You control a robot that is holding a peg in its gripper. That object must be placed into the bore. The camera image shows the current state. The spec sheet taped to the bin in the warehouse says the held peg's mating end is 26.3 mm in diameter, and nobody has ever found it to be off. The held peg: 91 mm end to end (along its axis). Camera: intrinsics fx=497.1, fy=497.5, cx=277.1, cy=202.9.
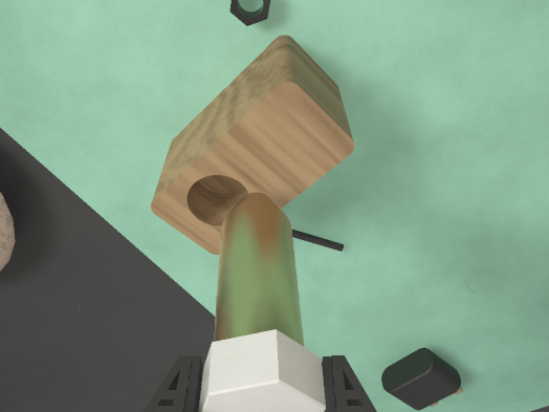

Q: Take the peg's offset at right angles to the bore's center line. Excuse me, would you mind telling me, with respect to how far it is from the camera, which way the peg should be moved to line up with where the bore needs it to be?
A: Farther from the camera

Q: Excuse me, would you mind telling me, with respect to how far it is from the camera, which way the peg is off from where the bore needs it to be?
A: Too near the camera

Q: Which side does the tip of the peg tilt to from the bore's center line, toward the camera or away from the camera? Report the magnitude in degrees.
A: 0°

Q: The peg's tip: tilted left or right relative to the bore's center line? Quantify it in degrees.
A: left, 2°

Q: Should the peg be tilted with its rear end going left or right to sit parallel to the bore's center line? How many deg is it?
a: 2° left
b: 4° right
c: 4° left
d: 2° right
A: a

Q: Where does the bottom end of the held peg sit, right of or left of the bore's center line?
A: right

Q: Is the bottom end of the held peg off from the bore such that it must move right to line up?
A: no
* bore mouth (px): (219, 201)
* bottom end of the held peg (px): (256, 206)
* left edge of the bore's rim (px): (187, 198)
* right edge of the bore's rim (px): (250, 204)
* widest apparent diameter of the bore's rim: 64 px
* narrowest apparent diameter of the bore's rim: 51 px
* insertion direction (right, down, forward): [-0.01, -0.59, 0.80]
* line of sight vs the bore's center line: 37°
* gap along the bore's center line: 12 mm
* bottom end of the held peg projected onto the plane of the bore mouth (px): (256, 189)
